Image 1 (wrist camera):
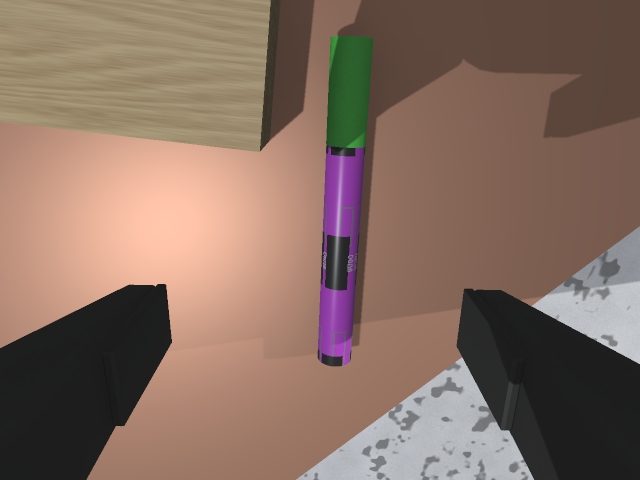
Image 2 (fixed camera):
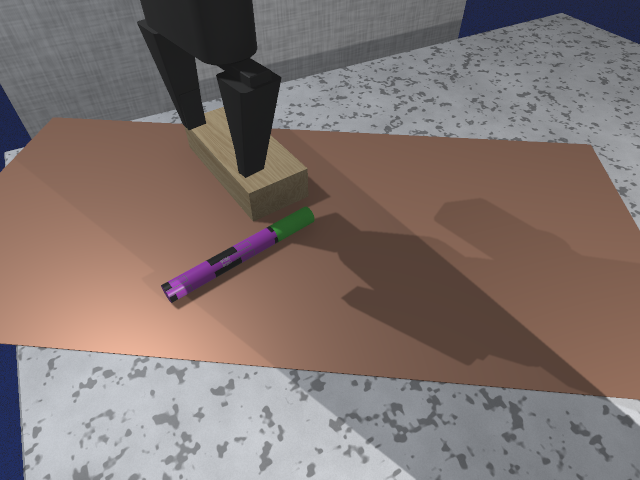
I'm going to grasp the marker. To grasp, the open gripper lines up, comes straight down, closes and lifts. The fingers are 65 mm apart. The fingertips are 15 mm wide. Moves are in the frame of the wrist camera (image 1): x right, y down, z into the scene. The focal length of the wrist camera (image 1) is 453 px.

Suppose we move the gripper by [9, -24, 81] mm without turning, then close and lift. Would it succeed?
No.

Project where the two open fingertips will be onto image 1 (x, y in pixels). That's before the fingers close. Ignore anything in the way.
[257, 220] and [419, 222]

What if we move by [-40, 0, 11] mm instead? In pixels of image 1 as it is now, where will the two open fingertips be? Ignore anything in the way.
[26, 305] and [287, 309]
